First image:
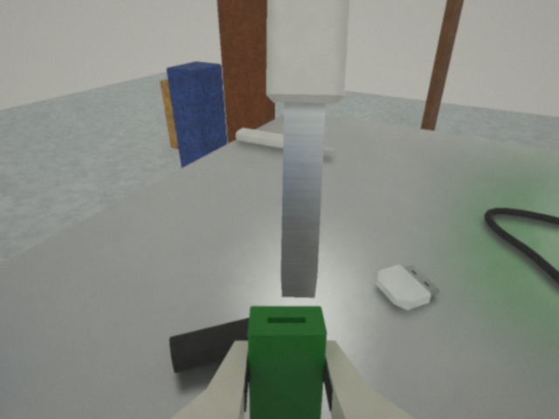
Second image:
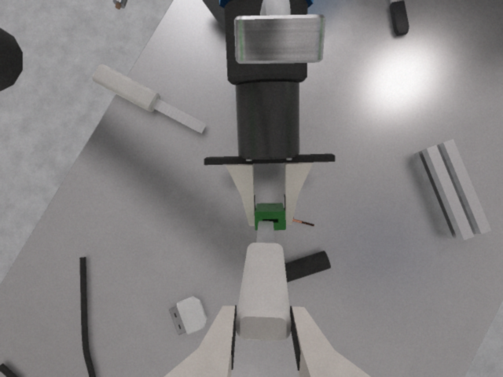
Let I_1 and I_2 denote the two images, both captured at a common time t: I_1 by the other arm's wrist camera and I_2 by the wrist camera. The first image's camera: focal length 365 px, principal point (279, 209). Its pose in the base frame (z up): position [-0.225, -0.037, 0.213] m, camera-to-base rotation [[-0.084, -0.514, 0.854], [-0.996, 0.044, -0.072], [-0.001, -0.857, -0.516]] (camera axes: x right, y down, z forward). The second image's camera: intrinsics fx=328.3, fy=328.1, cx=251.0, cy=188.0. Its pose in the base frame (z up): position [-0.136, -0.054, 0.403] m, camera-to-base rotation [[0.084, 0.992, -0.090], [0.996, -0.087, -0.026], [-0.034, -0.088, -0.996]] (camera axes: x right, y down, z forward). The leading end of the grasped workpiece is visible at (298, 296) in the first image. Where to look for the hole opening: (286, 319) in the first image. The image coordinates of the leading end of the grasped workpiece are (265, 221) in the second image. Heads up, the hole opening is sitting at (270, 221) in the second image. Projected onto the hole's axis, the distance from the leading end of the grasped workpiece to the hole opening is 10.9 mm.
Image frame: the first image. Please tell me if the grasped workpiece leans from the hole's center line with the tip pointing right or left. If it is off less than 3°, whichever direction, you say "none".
none
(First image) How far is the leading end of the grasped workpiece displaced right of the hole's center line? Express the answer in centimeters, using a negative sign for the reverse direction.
0.4
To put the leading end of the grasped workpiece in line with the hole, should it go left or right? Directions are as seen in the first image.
left
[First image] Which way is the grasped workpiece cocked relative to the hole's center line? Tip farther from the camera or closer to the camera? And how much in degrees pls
6° closer
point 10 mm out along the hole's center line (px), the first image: (287, 296)
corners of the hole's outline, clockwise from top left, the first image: (267, 316), (305, 316), (306, 322), (267, 322)
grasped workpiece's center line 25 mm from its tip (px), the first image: (300, 229)
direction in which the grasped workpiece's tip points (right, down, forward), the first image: [-0.02, 0.97, 0.24]
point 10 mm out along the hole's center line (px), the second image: (270, 223)
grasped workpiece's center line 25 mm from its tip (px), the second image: (265, 231)
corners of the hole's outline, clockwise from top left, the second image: (262, 219), (278, 219), (278, 222), (262, 223)
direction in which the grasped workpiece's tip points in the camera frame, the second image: [0.05, -0.21, 0.98]
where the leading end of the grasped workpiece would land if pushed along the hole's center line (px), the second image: (265, 219)
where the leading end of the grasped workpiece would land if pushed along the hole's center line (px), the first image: (297, 322)
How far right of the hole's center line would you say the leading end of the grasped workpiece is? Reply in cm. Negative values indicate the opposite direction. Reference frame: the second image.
-0.4
